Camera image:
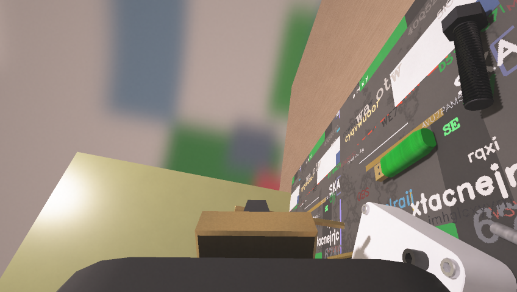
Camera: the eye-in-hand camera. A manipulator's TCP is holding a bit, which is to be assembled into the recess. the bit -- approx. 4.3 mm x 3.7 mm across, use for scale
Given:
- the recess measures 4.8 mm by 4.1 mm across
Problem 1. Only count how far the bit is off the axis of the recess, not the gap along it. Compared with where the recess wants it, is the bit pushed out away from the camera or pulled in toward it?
Pushed out
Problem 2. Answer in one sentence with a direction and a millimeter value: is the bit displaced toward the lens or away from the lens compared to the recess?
It is displaced 38.5 mm away from the lens.
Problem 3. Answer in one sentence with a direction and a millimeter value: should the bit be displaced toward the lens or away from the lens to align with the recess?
It should be displaced 38.5 mm toward the lens.
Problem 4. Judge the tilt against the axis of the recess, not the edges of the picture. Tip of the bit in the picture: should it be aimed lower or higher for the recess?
lower
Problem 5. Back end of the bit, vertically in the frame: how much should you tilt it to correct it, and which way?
2°, up
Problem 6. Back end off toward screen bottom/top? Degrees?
Toward screen bottom, 2°
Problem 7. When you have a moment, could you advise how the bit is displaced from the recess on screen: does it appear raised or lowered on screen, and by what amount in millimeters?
Raised, 9.7 mm
